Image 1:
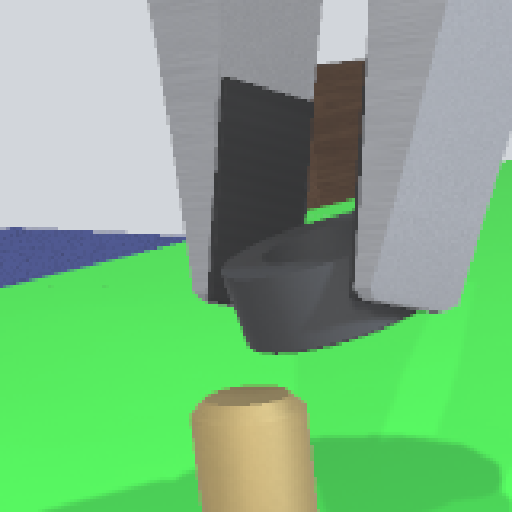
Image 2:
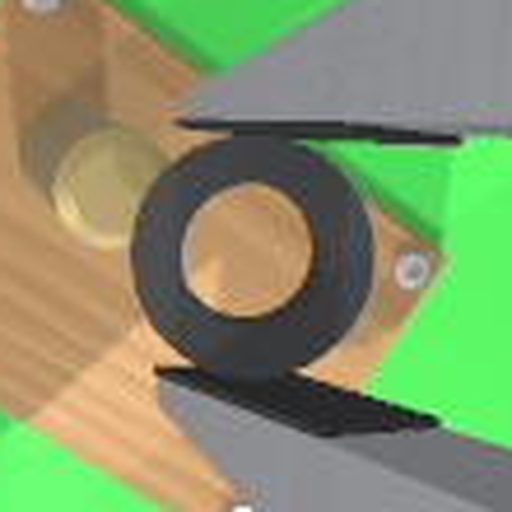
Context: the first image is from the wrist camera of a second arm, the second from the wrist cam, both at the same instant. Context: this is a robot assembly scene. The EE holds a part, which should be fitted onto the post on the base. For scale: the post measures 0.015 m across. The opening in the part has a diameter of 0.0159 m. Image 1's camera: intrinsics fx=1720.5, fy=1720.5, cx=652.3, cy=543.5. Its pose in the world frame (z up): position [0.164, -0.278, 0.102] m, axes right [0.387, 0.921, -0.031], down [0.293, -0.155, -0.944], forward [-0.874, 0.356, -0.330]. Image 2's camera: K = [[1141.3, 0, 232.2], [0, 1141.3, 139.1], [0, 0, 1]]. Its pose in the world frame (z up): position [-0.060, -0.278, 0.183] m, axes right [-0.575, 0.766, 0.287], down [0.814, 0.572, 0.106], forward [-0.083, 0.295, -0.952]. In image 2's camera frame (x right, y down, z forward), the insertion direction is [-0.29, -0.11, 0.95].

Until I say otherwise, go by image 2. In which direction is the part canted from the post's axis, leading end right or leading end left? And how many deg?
right, 11 degrees
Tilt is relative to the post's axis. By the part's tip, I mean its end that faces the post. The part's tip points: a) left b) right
b
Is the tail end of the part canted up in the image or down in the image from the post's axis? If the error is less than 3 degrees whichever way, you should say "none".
up
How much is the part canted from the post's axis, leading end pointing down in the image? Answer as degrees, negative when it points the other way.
+7
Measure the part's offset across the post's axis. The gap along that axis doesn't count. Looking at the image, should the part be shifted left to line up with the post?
Yes
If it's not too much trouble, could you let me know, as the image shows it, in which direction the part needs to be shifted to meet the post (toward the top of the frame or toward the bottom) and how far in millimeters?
Toward the top of the frame, 6 mm
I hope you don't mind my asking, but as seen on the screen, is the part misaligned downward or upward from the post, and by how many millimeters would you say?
Downward, 6 mm
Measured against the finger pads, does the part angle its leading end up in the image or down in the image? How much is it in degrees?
0 degrees
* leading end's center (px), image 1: (345, 315)
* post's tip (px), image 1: (247, 395)
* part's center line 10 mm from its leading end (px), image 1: (320, 243)
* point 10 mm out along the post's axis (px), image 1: (238, 320)
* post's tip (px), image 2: (118, 191)
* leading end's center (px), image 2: (244, 249)
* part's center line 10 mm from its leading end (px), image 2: (253, 255)
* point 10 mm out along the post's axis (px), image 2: (135, 204)
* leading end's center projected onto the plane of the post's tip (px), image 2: (224, 235)
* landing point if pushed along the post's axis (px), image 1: (350, 377)
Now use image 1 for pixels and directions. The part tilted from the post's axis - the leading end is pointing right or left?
right
